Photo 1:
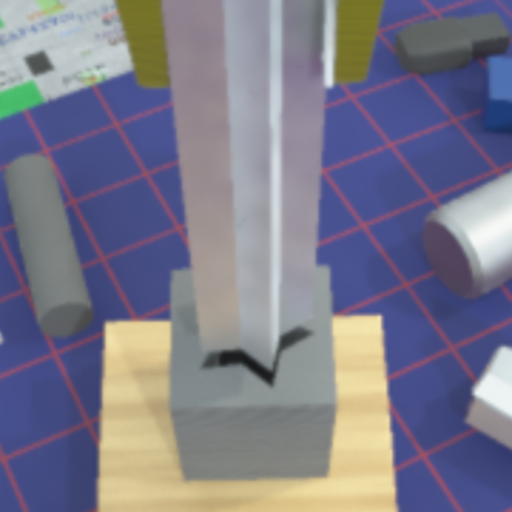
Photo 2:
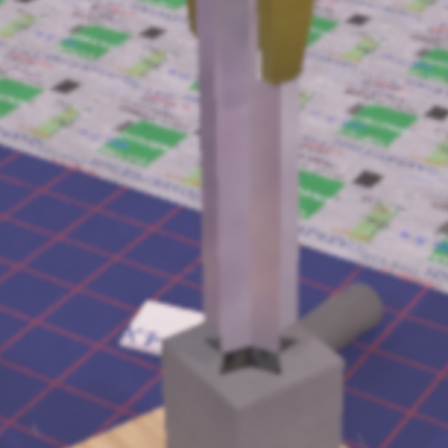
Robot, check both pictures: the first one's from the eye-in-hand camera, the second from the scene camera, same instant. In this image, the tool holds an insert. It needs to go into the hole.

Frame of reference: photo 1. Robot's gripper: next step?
It's lined up and straight, so push it straight in.
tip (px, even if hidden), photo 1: (251, 322)
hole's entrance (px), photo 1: (251, 334)
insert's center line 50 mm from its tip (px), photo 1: (246, 172)
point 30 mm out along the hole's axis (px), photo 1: (248, 255)
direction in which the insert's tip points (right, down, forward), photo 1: [0.00, 0.51, 0.86]
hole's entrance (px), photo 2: (250, 349)
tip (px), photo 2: (250, 332)
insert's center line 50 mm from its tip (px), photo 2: (249, 159)
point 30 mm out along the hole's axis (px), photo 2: (250, 249)
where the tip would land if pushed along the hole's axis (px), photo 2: (250, 349)
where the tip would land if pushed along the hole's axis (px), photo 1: (251, 335)
